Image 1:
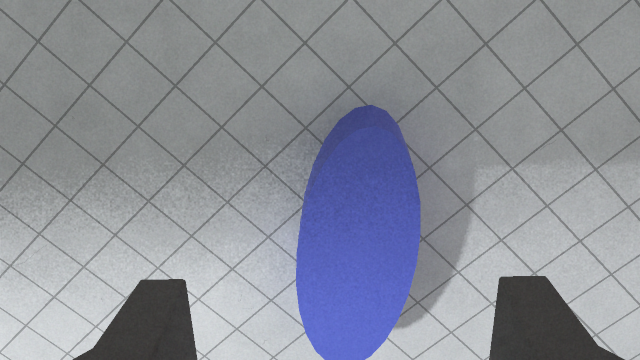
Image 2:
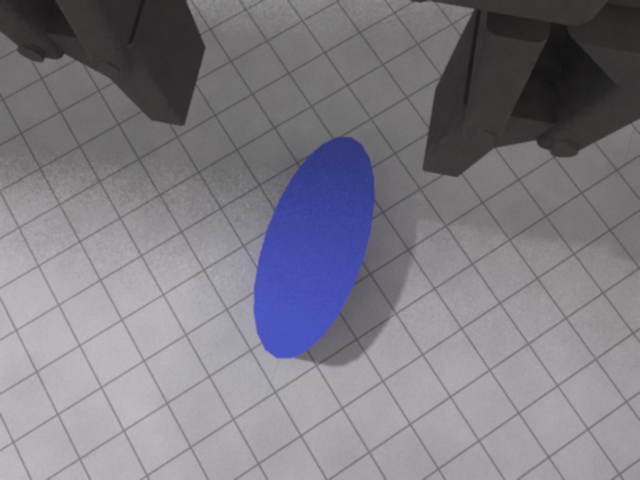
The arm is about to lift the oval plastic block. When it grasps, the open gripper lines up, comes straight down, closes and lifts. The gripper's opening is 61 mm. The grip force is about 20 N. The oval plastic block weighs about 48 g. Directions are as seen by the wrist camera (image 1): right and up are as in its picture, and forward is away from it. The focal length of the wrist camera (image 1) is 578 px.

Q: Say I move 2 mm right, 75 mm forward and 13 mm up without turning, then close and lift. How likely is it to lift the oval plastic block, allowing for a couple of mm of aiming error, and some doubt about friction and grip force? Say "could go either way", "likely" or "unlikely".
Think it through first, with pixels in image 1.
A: Open fingertips: (248, 232) and (431, 230)
Their height above the table: 9 mm
Way in: clear.
The fingers overlap it by 12 mm from their tips.
Width at the pads: 37 mm
Once gripped, the pads press on it head-on.
Weight: about 48 g
Center of mass: (355, 242), 3 mm horizontally from the middle of where it's gripped
The pads can hold that.
Answer: likely

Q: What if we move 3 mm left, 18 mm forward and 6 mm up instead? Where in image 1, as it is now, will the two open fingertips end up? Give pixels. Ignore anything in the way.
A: (196, 283) and (458, 280)
